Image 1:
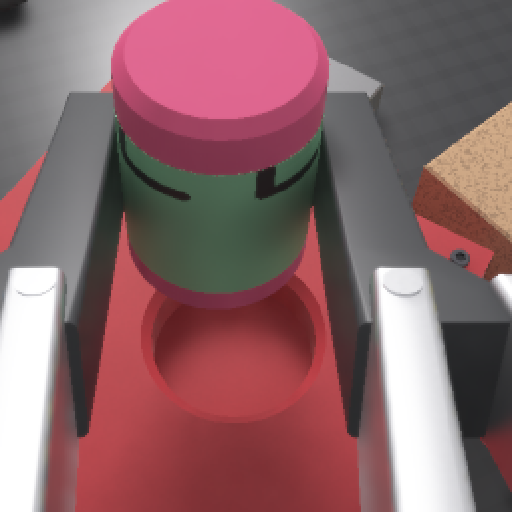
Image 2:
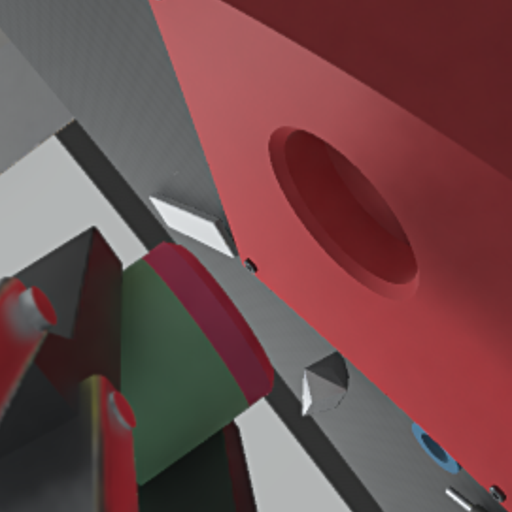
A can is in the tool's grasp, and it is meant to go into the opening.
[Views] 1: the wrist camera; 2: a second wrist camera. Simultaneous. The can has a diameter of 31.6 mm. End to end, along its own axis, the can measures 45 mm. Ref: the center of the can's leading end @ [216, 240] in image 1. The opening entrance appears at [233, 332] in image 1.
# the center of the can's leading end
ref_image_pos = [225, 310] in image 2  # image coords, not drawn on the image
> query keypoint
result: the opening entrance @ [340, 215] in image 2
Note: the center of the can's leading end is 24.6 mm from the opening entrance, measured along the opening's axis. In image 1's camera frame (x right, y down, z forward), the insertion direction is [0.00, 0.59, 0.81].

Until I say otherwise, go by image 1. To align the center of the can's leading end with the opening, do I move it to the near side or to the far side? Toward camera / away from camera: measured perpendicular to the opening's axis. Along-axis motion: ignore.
Near side
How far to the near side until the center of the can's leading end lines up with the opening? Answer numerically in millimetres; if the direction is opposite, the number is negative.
6
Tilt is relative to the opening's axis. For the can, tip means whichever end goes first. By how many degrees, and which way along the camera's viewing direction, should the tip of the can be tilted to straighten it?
5° away from the camera
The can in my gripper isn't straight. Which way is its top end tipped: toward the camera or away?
Away from the camera.
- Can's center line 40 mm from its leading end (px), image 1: [220, 75]
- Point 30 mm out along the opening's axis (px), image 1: [235, 254]
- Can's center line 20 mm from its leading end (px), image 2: [130, 378]
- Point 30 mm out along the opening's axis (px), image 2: [206, 325]
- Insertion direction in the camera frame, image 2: [0.78, -0.62, 0.09]
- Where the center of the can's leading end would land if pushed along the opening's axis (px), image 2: [329, 225]
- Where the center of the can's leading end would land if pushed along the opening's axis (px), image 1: [216, 304]
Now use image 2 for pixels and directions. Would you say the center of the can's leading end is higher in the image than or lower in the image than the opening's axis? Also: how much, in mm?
0 mm
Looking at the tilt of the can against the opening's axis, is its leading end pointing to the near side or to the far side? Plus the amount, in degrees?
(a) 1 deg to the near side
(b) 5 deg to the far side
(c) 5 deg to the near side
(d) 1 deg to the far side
c
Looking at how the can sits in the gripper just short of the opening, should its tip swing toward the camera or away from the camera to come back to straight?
Its tip should swing 5° away from the camera.
